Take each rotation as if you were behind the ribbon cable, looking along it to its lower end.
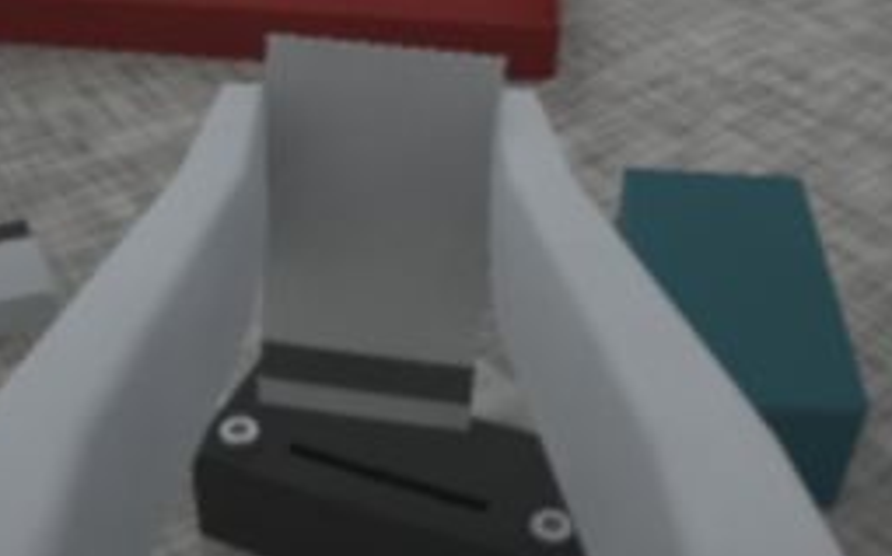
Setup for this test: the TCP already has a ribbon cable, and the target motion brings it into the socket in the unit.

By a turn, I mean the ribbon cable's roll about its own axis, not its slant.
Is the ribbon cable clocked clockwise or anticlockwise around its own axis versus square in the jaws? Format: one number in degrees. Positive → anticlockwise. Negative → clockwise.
-9
